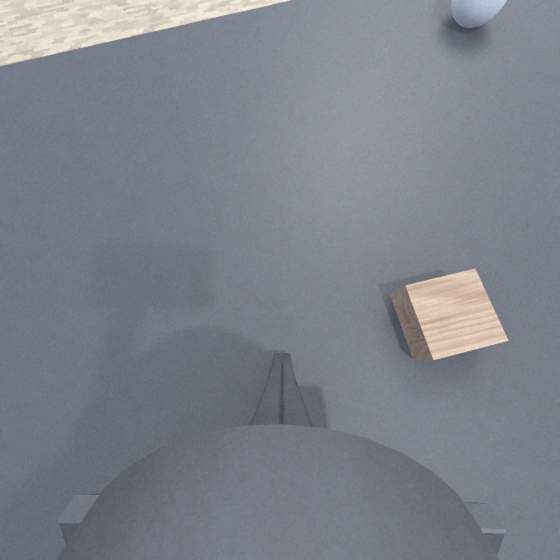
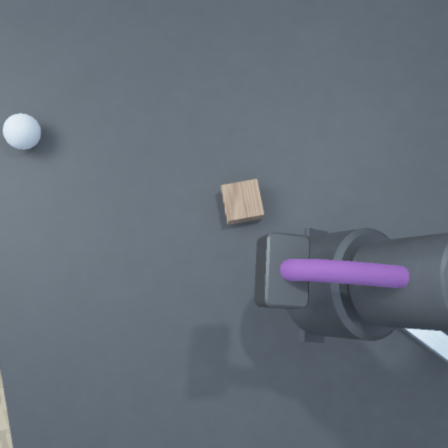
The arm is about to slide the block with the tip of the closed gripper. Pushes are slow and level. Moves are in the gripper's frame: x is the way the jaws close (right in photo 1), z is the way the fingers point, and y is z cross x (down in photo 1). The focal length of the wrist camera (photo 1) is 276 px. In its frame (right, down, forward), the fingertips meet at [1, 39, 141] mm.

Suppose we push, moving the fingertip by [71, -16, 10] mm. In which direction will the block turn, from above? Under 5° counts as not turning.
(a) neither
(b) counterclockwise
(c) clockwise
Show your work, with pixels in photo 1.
The push goes from [282, 356] to [417, 322].
In photo 1, it goes mostly right.
The center of mass is at [443, 315]. Projected to the push's height, it's at [438, 316].
The push's line passes through the center of mass.
Pushing right, through the center of mass, slides it with almost no turn.
Answer: a
